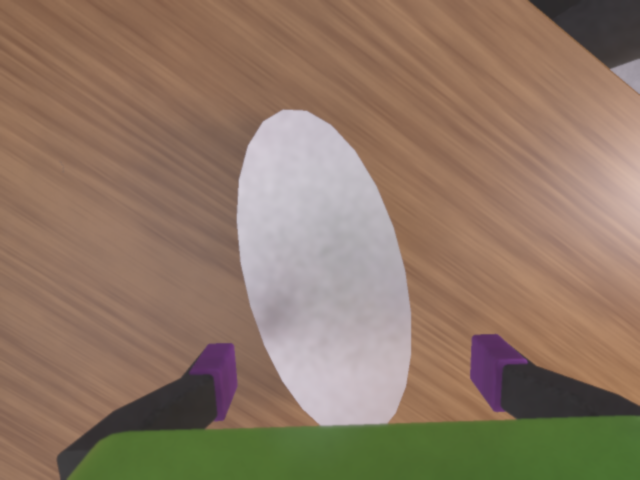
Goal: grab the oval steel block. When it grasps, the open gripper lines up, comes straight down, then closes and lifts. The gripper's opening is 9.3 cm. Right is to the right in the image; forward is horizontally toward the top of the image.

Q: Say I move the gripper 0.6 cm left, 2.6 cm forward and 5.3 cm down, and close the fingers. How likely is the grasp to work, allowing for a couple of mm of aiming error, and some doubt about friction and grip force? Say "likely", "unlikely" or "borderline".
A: borderline

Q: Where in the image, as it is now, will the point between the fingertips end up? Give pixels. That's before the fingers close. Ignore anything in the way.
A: (334, 264)

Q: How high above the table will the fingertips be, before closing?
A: 1.6 cm
